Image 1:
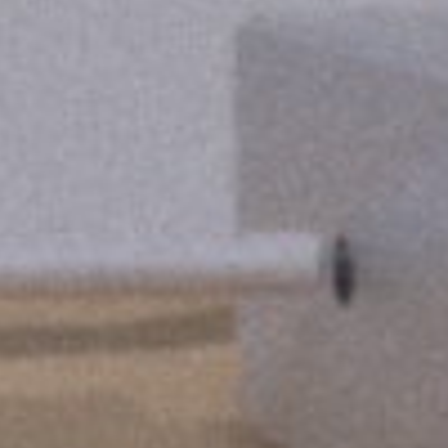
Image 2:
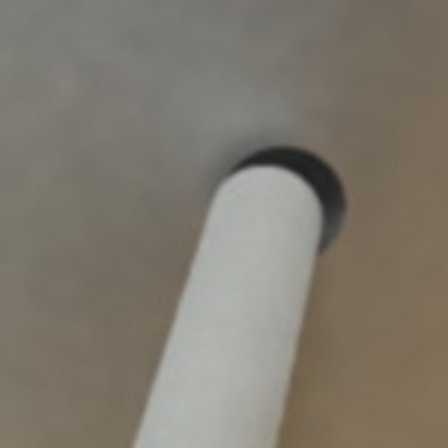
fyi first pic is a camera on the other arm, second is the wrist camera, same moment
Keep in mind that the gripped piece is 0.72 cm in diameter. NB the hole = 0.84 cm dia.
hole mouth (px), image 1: [342, 272]
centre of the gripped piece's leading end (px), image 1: [320, 264]
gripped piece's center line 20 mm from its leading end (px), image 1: [148, 266]
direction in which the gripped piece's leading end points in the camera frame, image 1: [1.00, -0.02, -0.03]
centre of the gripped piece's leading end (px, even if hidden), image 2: [267, 212]
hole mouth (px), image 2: [282, 206]
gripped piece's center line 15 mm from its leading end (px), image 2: [240, 316]
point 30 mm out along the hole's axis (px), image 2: [303, 382]
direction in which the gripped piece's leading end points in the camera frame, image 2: [0.22, -0.40, 0.89]
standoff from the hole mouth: 2.5 mm
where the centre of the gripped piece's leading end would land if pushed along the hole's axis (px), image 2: [266, 201]
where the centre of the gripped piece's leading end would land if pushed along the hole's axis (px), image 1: [341, 262]

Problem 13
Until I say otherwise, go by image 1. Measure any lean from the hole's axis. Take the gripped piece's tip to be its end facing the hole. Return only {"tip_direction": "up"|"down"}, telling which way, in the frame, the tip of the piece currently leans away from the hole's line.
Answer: {"tip_direction": "down"}

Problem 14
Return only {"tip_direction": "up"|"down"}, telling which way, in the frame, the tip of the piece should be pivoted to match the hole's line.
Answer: {"tip_direction": "up"}

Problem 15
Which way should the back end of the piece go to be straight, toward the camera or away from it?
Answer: Toward the camera, by 10°.
